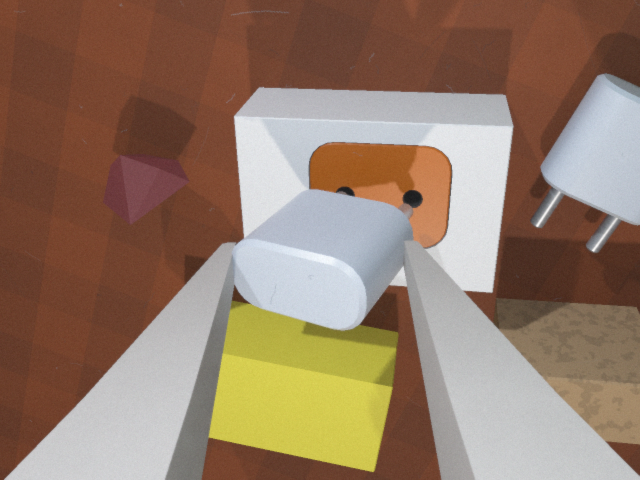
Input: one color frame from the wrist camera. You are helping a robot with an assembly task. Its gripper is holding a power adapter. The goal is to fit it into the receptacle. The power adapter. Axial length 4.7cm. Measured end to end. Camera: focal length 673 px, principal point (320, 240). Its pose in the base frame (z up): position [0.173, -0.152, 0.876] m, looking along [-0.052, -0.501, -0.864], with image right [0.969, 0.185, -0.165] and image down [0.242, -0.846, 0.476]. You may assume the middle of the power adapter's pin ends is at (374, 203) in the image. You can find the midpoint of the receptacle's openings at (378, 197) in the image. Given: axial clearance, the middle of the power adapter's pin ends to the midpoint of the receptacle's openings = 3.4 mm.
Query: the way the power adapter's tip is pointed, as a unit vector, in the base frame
[0.29, 0.06, -0.96]

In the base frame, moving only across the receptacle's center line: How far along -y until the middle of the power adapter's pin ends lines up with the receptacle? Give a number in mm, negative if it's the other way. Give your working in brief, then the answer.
Move right ≈ 0.8 mm, along [1.00, 0.04, 0.00]
Move to the far side ≈ -0.7 mm, along [0.04, -1.00, 0.00]
y: 0.8 × 0.04 + -0.7 × -1.0 = 0.7 mm
Answer: -0.7

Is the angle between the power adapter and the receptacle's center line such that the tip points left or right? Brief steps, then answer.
Tip at (374, 203)
30 mm back along its center line: (326, 252)
If it were straight, that would be at (362, 257)
The difference has a component of 35.9 px left
At about 4.15 px/mm, that's 35.9 / 4.15 = 8.7 mm
Its rear end leans asin(8.7 / 30) = 17° that way, so its tip points right
Answer: right

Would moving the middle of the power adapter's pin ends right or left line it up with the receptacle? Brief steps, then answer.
Tip at (374, 203), receptacle at (378, 197)
Gap along the axis ≈ 3.4 mm
Pushed straight in, it lands at (375, 198)
Its miss has a component of 3.0 px left
Scale that way ≈ 3.56 px/mm
Offset = 3.0 / 3.56 = 0.8 mm
Answer: right

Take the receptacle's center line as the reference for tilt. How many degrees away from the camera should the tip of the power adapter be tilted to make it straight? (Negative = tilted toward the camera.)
3°

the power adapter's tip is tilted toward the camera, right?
yes

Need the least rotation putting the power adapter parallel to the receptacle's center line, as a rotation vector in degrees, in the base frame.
[-3, 17, 0]

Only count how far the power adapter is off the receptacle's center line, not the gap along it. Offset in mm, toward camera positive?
-0.7 mm

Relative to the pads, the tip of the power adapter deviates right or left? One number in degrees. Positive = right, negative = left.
27

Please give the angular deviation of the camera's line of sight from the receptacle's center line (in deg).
25°

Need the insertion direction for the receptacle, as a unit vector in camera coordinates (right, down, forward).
[0.17, -0.48, 0.86]
